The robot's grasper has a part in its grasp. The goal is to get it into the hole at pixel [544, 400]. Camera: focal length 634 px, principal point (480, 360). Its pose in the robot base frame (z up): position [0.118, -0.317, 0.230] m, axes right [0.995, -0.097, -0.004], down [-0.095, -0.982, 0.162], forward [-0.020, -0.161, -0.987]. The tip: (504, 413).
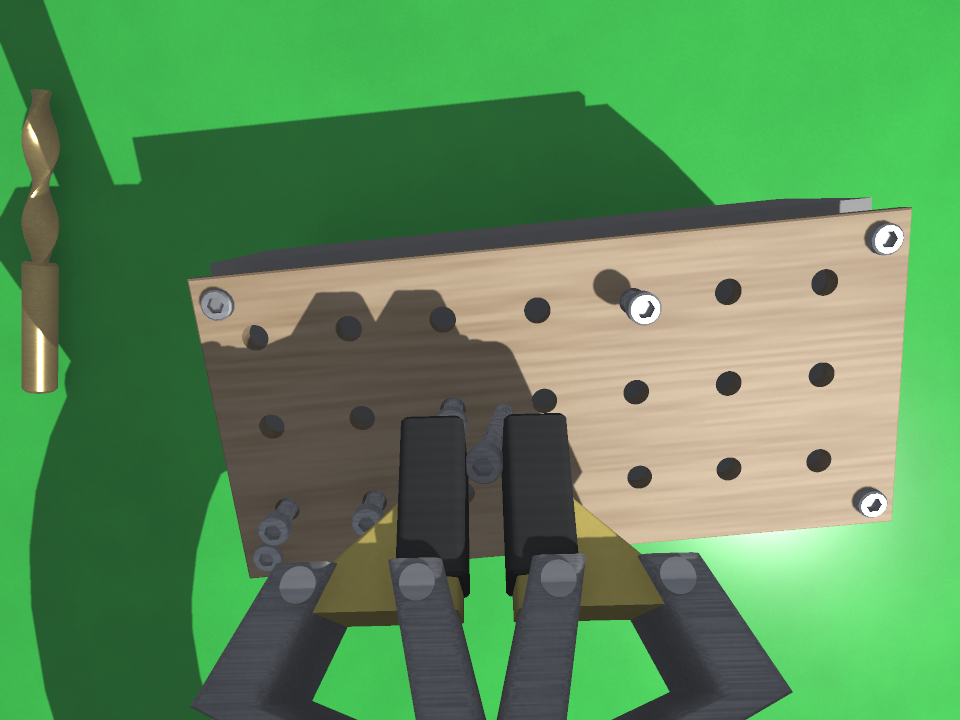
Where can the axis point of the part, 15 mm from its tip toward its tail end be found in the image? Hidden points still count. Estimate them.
(493, 440)

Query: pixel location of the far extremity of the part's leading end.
(506, 422)

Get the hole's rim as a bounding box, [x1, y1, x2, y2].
[531, 388, 557, 413]

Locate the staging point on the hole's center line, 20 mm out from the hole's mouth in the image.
(555, 435)

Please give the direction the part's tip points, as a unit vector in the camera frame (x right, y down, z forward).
[0.17, -0.25, 0.95]

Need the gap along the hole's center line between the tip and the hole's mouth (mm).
6

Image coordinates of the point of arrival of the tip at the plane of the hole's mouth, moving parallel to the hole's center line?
(503, 403)

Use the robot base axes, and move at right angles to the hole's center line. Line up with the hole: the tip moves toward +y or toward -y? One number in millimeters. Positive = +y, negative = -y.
0

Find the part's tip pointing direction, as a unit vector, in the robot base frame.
[0.17, 0.07, -0.98]

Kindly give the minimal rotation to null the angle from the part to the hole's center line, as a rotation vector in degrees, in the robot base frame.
[0, 10, 1]

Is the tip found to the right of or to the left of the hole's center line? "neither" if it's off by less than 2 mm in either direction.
left

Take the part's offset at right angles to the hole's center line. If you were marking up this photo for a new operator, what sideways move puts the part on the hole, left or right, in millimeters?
Right, 8 mm

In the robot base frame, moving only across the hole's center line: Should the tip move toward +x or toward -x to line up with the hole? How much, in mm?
8 mm +x

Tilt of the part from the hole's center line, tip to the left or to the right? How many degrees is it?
9.8° right

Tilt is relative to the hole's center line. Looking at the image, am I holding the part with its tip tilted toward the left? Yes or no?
No
